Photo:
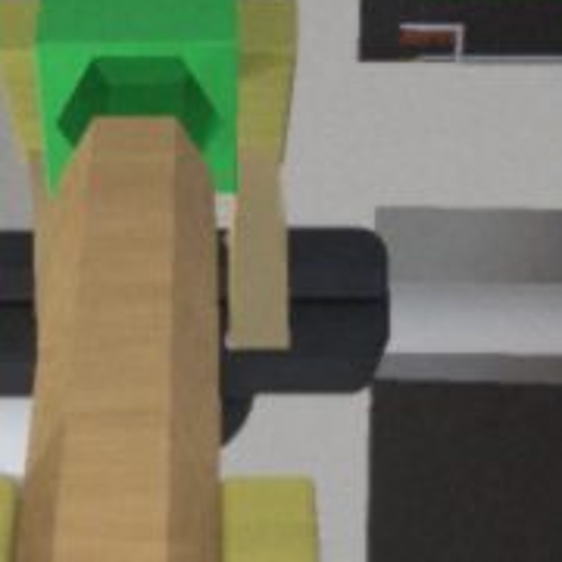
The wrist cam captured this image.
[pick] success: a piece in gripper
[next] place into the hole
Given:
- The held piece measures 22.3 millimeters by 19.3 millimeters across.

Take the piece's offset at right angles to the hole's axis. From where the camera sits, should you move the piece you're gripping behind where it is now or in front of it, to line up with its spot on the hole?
In front
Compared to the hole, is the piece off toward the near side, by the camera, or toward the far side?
Toward the far side, 4.7 mm.
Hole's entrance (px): (139, 123)
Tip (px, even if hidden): (137, 173)
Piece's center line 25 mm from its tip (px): (131, 283)
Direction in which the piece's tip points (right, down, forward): [0.00, -0.73, 0.69]
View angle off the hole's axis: 32.2 degrees
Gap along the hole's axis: 5.7 mm
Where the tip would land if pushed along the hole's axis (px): (138, 151)
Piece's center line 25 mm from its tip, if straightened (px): (132, 283)
